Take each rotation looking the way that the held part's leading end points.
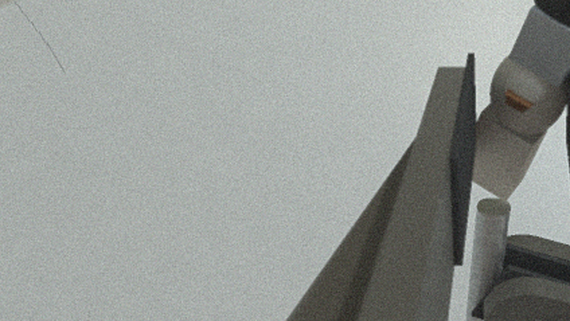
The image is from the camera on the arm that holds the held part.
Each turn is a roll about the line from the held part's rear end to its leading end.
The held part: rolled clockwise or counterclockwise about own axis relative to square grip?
Clockwise
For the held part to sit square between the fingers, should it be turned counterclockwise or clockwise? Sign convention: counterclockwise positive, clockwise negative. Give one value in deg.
24.6
